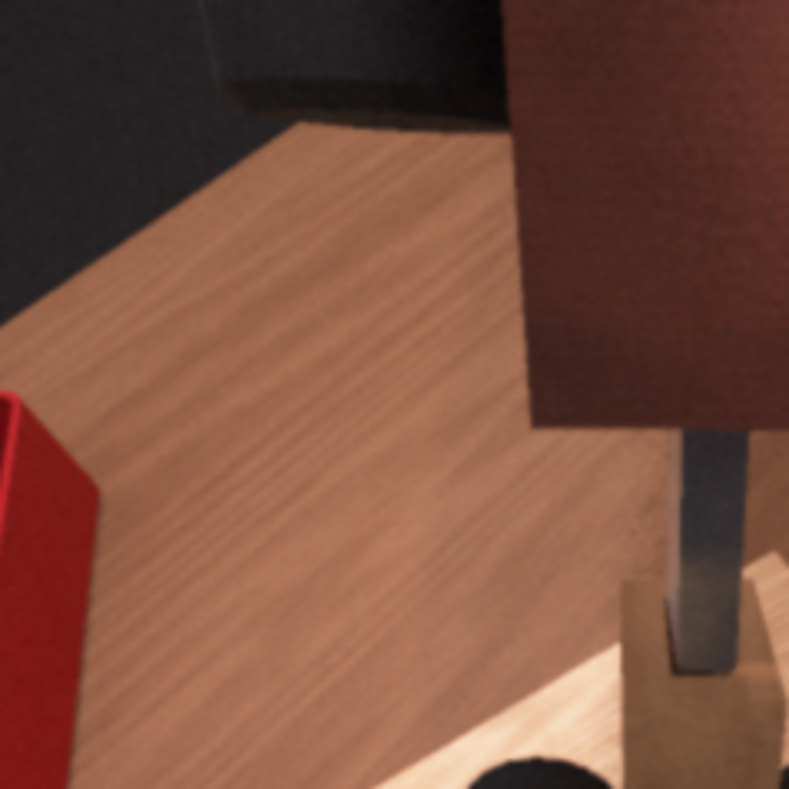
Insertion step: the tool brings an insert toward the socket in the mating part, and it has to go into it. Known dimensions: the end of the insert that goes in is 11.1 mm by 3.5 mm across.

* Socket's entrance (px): (694, 634)
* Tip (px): (699, 635)
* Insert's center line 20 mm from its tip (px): (710, 279)
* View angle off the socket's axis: 63°
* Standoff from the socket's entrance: 1.7 mm
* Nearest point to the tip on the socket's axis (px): (695, 611)
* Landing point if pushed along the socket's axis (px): (698, 659)

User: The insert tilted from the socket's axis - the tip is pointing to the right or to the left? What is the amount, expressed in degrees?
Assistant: 0°

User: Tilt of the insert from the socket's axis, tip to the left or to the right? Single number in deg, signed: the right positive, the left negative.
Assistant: 0

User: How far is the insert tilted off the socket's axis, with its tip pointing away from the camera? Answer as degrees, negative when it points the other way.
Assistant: -4

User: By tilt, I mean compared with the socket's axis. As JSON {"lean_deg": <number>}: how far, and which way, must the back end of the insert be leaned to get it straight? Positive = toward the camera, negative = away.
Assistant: {"lean_deg": 4}

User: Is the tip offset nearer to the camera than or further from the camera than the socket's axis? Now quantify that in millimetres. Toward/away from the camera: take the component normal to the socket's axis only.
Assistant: Nearer, 3.4 mm

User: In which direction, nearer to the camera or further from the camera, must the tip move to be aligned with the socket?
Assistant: Further

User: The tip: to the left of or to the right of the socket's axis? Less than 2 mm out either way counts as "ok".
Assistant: ok
